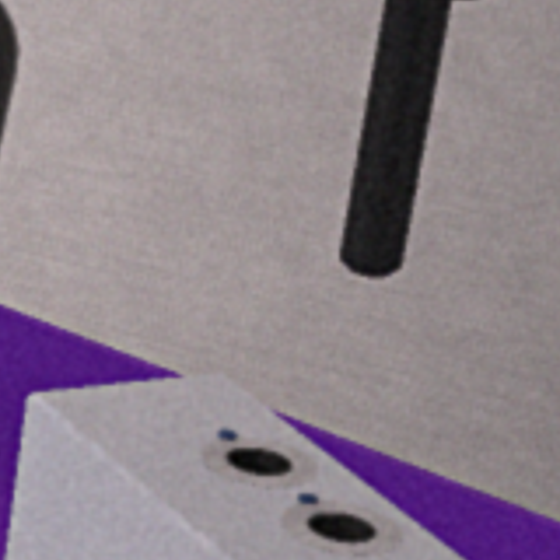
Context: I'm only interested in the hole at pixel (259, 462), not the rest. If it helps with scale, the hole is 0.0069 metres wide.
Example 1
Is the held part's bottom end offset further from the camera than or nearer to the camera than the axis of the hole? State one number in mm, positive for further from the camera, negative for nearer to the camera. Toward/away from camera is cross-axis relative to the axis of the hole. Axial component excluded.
3.0
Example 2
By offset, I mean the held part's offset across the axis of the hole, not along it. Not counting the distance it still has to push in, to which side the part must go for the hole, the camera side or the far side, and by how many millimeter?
To the camera side, 3.0 mm.
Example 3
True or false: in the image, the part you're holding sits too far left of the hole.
False
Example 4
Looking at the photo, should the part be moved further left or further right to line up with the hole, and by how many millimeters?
Further left, 7.4 mm
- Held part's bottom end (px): [369, 269]
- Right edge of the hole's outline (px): [292, 467]
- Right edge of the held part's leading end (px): [391, 273]
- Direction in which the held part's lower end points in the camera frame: [-0.08, 0.89, 0.45]
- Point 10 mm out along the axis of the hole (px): [274, 372]
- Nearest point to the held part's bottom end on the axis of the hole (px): [292, 268]
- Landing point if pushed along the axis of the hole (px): [333, 462]
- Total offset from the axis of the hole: 8.0 mm
